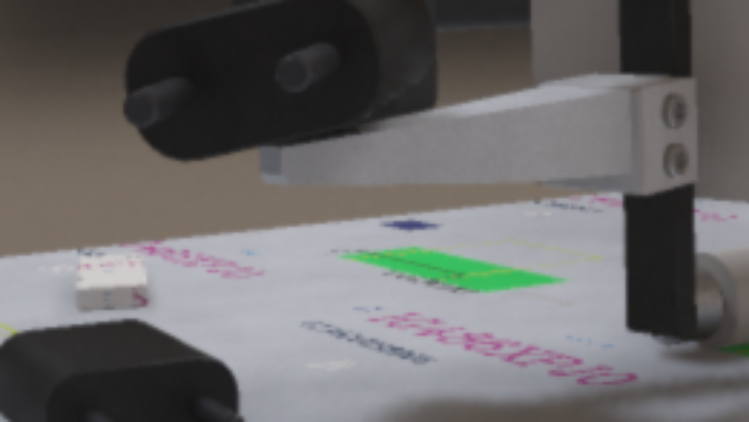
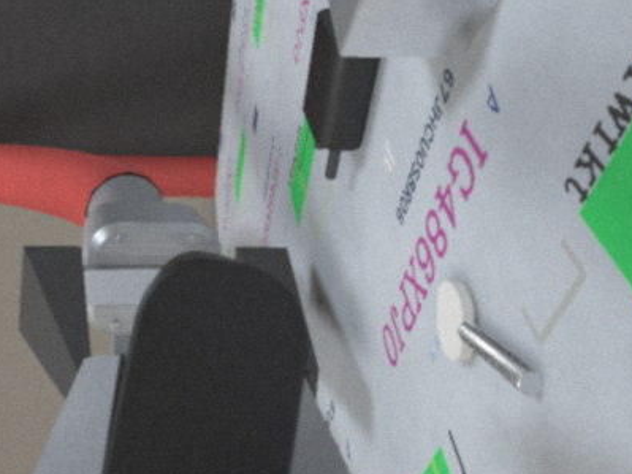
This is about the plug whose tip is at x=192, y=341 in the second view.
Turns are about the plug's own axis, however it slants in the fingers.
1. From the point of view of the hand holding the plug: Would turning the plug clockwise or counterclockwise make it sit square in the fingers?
counterclockwise
